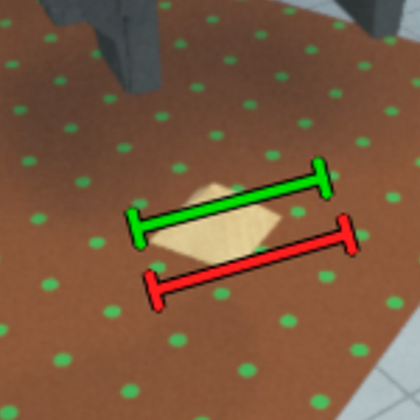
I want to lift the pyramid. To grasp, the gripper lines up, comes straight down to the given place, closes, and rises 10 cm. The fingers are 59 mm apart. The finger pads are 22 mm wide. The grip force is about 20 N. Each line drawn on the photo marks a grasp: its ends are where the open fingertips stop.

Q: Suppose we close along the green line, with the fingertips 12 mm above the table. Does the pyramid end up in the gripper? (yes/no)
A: no
